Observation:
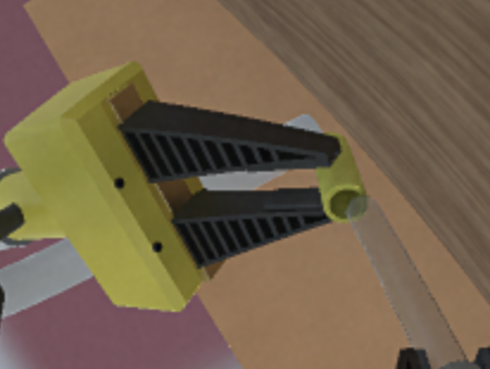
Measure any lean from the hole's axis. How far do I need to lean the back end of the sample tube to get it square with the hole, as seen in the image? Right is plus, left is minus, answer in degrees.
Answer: -7°

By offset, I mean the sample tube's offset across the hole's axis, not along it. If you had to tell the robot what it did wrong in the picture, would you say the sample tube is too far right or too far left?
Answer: I'd say it's too far right.

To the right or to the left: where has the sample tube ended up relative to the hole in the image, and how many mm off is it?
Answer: To the right, 4.2 mm

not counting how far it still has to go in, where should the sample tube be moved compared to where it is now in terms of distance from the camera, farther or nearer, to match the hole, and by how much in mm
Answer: nearer, 1.8 mm
